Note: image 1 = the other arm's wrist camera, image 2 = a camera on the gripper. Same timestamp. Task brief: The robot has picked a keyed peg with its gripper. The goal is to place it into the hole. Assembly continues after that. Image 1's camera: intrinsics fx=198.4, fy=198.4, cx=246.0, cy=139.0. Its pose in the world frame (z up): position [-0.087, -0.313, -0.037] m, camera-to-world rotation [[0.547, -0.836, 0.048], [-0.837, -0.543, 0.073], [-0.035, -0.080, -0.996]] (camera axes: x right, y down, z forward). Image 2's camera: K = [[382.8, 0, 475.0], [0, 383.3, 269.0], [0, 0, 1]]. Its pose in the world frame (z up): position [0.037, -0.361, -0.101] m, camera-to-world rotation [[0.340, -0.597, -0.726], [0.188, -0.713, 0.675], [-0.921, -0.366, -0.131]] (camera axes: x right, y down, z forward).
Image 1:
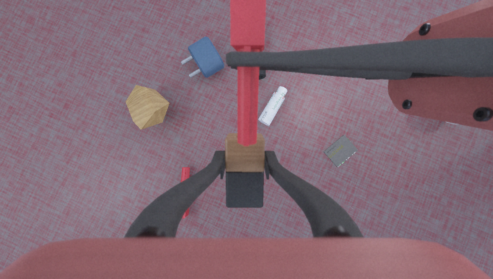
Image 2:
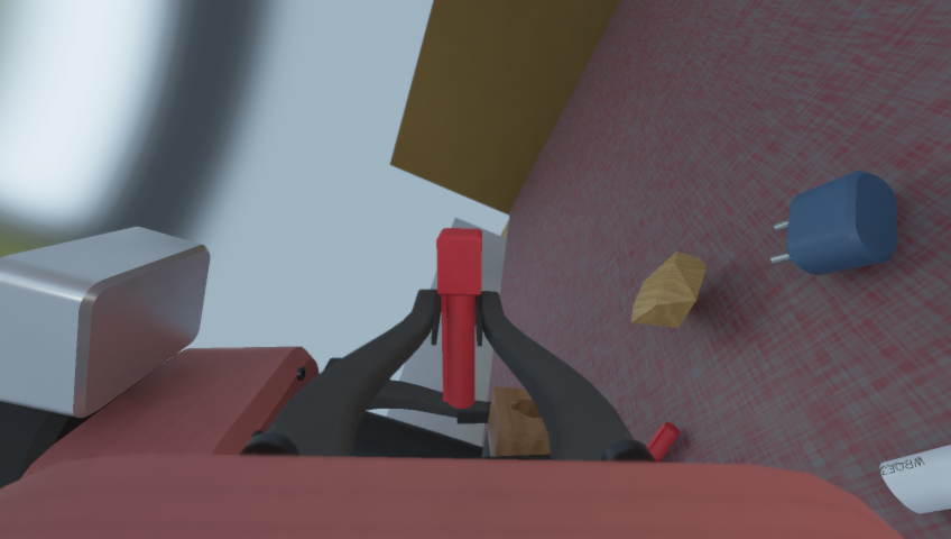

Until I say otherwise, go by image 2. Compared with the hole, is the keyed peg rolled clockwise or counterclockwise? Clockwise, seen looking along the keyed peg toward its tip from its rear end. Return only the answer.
clockwise
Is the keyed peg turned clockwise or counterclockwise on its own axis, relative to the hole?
clockwise
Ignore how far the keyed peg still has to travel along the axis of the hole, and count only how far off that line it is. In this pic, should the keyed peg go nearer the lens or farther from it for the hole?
Farther
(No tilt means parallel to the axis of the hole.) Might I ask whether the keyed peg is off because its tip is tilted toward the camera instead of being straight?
No
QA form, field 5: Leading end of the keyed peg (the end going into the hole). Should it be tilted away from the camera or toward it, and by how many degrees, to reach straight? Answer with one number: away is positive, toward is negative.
-2°
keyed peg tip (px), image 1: [247, 141]
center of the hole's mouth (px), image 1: [244, 136]
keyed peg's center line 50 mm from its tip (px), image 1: [249, 19]
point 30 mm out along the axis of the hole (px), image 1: [245, 83]
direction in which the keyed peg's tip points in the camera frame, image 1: [-0.01, 0.95, 0.31]
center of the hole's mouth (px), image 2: [531, 407]
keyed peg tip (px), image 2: [461, 399]
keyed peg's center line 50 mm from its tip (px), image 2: [460, 254]
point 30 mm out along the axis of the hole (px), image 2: [547, 327]
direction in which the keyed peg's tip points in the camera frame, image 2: [-0.01, 0.95, 0.30]
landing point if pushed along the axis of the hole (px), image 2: [460, 403]
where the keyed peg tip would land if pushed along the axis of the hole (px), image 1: [247, 144]
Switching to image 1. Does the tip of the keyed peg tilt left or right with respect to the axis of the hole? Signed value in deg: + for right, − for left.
0
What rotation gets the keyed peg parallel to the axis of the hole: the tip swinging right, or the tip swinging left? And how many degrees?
0°
